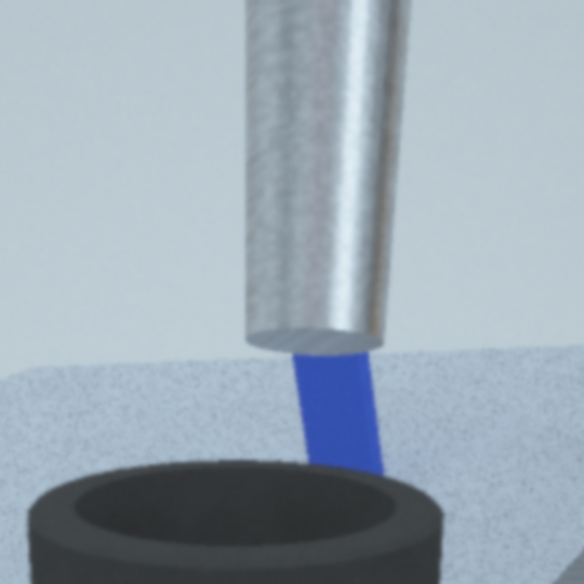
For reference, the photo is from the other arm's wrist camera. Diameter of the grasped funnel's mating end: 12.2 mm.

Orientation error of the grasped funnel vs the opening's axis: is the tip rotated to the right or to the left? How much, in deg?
Left, 2°

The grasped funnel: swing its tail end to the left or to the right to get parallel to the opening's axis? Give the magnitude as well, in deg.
Left, 2°

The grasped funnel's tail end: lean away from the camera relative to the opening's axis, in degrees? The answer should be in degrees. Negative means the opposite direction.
18

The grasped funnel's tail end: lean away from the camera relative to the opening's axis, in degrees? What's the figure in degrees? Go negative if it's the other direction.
18

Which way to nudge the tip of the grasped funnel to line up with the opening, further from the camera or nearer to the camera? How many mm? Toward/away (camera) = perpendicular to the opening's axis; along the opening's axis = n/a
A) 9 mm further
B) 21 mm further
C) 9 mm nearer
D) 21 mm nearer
C

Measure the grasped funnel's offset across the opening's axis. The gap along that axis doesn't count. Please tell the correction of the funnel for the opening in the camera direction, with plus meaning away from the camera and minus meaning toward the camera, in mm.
-9 mm
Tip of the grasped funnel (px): (314, 342)
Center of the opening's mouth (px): (235, 501)
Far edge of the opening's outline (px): (240, 467)
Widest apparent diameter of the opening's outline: 322 px
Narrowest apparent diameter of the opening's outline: 79 px
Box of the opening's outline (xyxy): [74, 467, 396, 546]
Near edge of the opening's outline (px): (229, 546)
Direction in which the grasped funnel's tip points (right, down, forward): [-0.04, 1.00, 0.02]
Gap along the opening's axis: 9 mm
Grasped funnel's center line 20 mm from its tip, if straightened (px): (320, 28)
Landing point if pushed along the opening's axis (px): (311, 473)
